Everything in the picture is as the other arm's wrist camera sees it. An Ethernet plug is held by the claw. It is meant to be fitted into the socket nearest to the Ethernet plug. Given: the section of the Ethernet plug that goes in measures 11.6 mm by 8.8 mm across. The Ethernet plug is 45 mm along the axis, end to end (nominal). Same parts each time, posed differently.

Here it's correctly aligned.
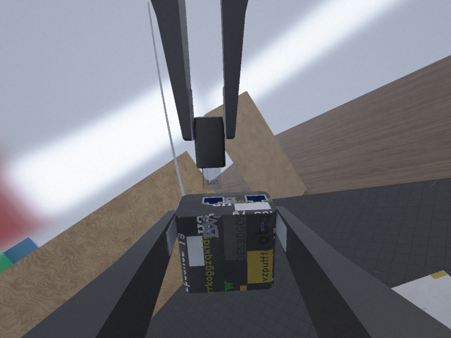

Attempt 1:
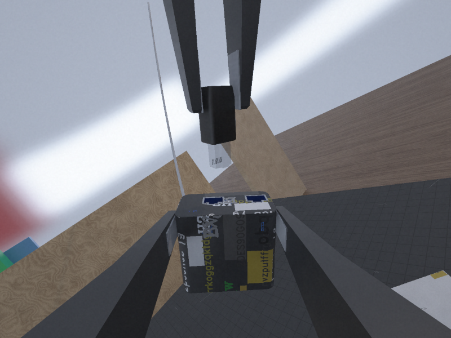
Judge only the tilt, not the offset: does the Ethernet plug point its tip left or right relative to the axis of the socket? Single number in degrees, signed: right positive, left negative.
1.4

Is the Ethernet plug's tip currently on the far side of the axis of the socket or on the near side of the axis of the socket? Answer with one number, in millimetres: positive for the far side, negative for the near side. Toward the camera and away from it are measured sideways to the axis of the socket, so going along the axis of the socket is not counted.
-5.3

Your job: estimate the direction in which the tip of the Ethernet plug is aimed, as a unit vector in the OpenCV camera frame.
[0.06, 0.94, 0.33]

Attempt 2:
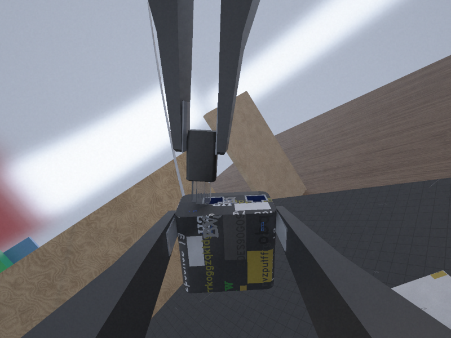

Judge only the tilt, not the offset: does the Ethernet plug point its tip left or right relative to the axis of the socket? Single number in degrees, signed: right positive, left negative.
-5.4

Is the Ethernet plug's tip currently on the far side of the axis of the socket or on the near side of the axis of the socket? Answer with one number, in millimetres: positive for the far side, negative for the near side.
-3.7

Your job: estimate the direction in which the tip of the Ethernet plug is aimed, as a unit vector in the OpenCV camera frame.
[-0.05, 0.97, 0.24]

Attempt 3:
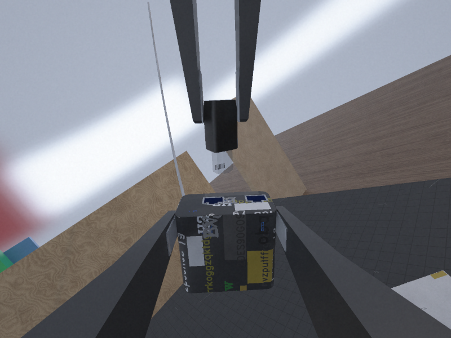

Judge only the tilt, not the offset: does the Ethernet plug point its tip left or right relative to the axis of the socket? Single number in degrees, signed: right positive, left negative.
0.2

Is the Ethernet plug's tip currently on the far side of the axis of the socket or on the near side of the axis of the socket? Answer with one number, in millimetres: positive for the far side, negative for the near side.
4.8

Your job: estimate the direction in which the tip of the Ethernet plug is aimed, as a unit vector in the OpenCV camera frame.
[0.04, 0.94, 0.33]
